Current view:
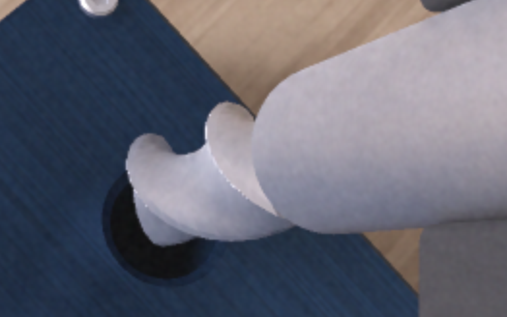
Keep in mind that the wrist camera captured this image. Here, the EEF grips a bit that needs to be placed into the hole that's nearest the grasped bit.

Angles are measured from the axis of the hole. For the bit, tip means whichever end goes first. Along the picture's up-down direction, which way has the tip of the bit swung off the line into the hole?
Upward
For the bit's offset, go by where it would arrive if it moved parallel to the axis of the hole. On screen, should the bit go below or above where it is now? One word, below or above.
below
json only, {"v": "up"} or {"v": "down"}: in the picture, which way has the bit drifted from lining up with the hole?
{"v": "up"}
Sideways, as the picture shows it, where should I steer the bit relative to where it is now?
Further right
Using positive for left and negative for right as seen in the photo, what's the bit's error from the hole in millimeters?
+2.7 mm
